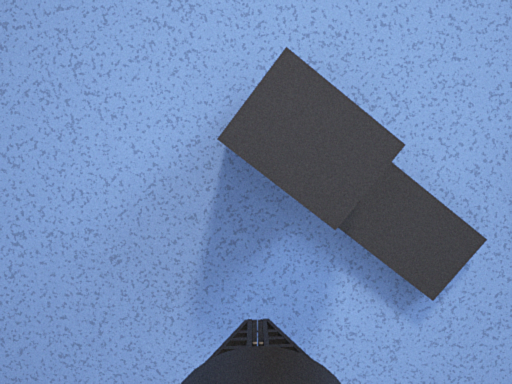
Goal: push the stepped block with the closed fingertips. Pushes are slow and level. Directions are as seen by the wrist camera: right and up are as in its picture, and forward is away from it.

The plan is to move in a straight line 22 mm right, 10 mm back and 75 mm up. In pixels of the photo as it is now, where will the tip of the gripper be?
(309, 158)

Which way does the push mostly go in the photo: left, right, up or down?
up

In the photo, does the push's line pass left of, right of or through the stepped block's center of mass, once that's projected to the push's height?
Left of it

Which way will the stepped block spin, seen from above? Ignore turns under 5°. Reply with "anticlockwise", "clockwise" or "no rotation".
clockwise
